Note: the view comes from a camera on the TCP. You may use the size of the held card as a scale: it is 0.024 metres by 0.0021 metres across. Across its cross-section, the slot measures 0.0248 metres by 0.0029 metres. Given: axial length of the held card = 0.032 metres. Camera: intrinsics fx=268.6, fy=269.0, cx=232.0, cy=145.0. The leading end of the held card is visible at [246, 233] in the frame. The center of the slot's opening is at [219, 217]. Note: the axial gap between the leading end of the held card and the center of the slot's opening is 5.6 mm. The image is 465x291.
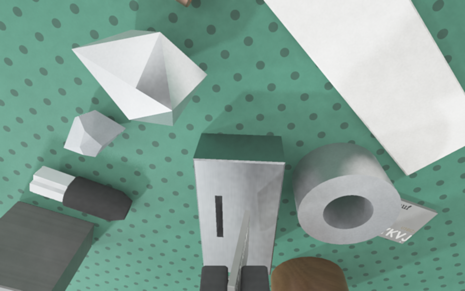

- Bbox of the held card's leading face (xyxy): [243, 209, 250, 254]
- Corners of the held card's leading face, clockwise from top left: [245, 209], [250, 210], [248, 254], [243, 253]
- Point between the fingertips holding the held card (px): [234, 280]
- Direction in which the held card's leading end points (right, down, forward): [0.19, -0.45, 0.87]
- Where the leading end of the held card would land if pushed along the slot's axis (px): [247, 222]
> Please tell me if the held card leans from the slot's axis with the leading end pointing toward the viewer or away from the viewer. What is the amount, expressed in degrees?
5° away
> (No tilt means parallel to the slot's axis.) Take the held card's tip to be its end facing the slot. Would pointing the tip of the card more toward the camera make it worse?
No
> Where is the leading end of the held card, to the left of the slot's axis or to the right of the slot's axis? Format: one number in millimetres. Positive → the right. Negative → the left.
+11.7
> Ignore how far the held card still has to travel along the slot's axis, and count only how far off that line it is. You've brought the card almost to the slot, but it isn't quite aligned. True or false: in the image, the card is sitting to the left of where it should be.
False
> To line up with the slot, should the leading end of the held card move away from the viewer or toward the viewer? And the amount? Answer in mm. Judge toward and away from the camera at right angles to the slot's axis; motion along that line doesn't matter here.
1.1 mm toward
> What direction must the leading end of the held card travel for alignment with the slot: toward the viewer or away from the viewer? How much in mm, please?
1.1 mm toward
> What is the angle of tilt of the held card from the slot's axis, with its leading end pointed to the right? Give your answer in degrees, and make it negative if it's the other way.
+7
